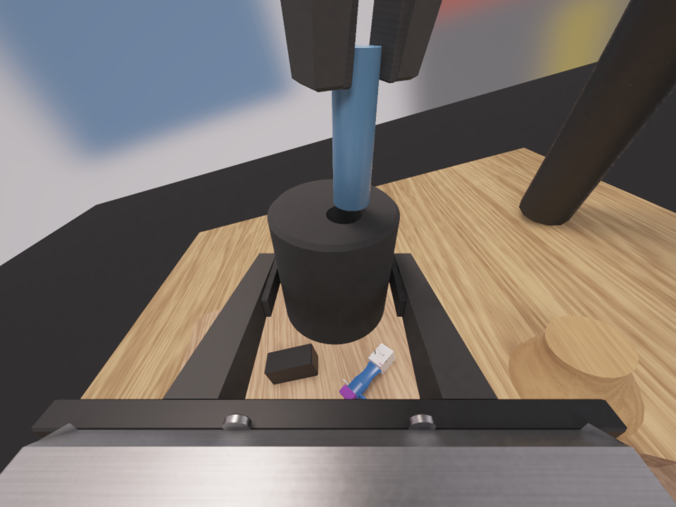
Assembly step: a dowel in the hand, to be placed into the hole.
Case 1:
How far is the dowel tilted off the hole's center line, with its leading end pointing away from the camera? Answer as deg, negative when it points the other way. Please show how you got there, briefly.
Leading end at [351, 201]
30 mm back along its center line: [355, 80]
If it were straight, that would be at [355, 80]
The difference has a component of 0.0 px farther from the camera
At about 0.71 px/mm, that's 0.0 / 0.71 = 0.0 mm
Its back end leans asin(0.0 / 30) = 0° that way
Answer: 0

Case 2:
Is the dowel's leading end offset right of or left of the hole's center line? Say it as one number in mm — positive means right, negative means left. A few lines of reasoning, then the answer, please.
Leading end at [351, 201], hole at [343, 214]
Gap along the axis ≈ 4.3 mm
Pushed straight in, it lands at [350, 214]
Its miss has a component of 7.1 px right
Scale that way ≈ 3.3 px/mm
Offset = 7.1 / 3.3 = 2.2 mm
Answer: 2.2

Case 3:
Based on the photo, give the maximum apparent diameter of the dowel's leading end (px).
36 px

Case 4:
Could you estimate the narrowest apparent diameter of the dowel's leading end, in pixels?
18 px

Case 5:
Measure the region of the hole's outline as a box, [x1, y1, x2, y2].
[326, 205, 361, 224]

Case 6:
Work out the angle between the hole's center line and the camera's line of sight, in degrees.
58°

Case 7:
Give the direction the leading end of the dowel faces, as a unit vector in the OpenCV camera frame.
[0.00, 0.76, 0.65]
